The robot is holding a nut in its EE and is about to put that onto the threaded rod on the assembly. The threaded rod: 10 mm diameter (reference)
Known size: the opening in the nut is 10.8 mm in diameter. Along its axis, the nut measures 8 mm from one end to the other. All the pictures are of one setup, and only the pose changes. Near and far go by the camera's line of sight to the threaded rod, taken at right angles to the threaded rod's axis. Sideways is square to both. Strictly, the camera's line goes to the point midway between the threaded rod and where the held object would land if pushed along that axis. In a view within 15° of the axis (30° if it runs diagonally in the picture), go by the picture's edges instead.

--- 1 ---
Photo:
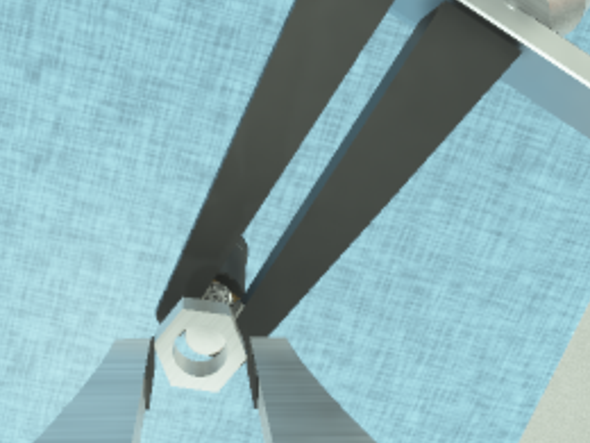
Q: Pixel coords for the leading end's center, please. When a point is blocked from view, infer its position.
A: [199, 336]

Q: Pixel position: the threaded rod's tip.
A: [205, 335]

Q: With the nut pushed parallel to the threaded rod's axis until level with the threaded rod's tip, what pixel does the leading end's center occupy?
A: [204, 319]

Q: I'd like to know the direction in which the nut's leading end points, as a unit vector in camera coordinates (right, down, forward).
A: [0.04, -0.23, 0.97]

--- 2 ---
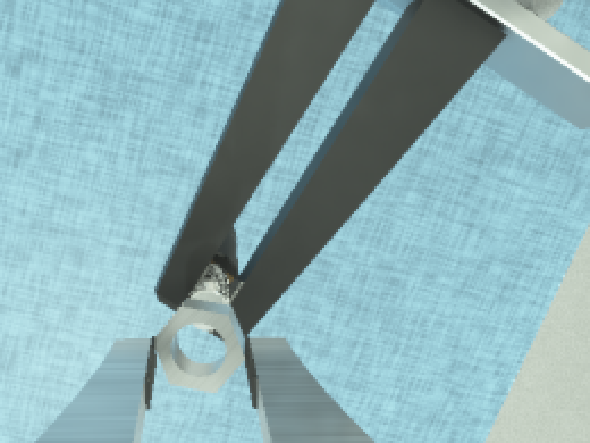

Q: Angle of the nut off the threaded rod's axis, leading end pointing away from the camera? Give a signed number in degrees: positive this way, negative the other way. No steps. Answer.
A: 3

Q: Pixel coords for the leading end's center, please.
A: [203, 338]

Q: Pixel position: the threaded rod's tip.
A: [207, 310]

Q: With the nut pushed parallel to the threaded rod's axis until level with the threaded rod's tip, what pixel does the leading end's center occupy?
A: [205, 316]

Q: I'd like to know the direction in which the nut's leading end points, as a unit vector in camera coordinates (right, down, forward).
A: [0.17, -0.16, 0.97]

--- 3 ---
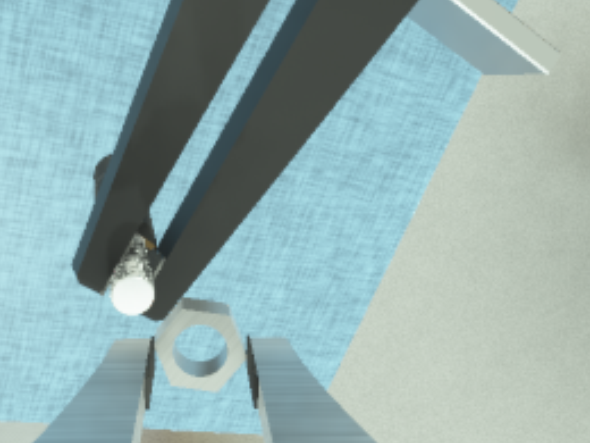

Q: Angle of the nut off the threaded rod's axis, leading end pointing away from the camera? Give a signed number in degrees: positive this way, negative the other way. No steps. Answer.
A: 11

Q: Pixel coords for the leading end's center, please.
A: [199, 336]

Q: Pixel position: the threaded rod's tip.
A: [132, 296]

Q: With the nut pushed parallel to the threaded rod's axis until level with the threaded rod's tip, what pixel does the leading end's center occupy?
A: [191, 306]

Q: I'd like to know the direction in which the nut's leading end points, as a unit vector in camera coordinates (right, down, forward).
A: [0.04, -0.23, 0.97]

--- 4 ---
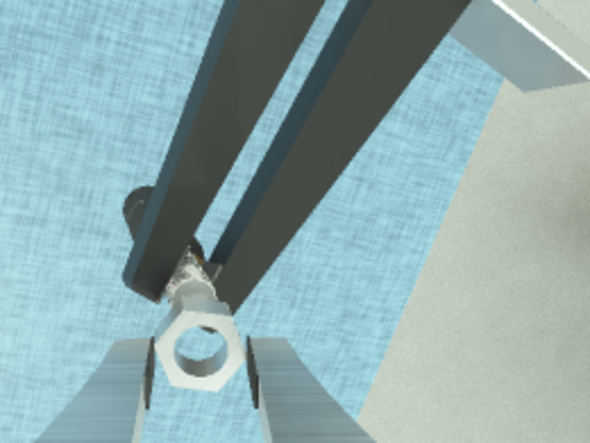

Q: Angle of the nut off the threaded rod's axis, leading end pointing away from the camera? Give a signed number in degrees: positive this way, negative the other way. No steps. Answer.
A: 3

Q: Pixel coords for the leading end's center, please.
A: [198, 335]

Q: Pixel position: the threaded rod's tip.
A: [193, 300]

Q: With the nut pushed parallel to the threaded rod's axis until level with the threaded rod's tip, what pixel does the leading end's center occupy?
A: [195, 330]

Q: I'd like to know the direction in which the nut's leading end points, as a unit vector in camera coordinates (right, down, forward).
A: [-0.01, -0.27, 0.96]

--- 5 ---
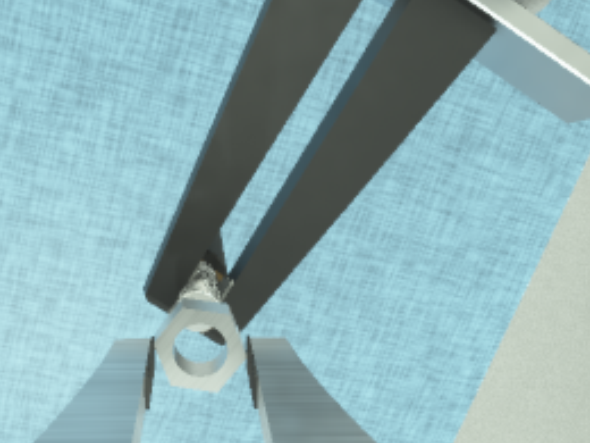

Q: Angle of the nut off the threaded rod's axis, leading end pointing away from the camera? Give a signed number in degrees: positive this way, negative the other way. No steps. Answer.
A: 3

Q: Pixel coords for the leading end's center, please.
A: [200, 337]

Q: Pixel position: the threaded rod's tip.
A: [198, 312]

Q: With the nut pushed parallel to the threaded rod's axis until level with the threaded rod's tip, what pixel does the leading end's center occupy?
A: [199, 318]

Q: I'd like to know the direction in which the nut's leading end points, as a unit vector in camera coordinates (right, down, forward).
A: [0.05, -0.19, 0.98]

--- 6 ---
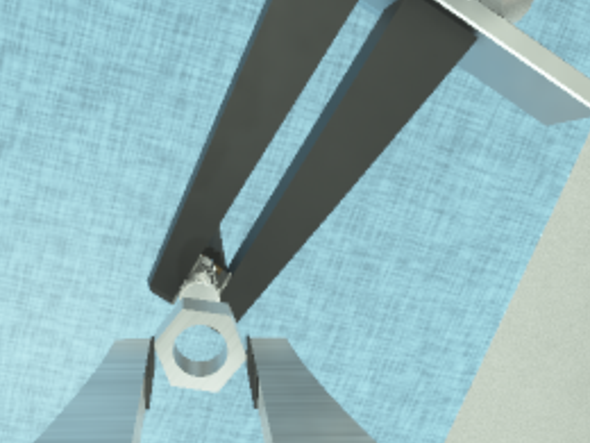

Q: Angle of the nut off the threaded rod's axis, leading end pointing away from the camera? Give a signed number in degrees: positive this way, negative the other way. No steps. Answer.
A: 0

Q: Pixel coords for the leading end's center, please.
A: [199, 336]

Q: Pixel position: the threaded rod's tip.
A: [199, 301]

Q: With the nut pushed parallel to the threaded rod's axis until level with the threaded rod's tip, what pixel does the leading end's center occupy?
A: [199, 301]

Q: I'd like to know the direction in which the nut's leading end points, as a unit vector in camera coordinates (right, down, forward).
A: [0.04, -0.23, 0.97]

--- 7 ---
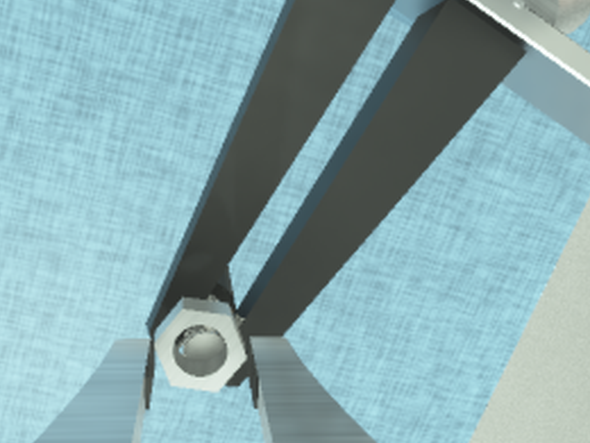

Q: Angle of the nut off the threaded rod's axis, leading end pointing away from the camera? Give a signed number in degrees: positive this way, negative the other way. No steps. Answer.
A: 0

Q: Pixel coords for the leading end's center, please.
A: [199, 336]

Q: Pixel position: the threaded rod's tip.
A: [206, 353]

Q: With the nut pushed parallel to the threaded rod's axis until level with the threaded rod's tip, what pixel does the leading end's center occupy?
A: [199, 336]

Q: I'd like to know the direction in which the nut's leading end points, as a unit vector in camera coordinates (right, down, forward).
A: [0.04, -0.23, 0.97]

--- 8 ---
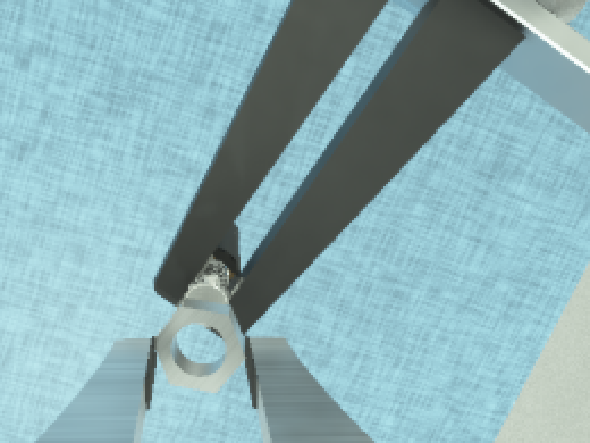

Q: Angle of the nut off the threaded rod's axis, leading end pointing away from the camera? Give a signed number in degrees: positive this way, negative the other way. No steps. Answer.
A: 2

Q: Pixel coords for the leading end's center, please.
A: [202, 338]

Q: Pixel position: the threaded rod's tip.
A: [205, 305]

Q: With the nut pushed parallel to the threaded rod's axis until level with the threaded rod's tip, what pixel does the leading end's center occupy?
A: [205, 323]

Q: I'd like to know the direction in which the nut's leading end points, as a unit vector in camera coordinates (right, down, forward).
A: [0.15, -0.15, 0.98]
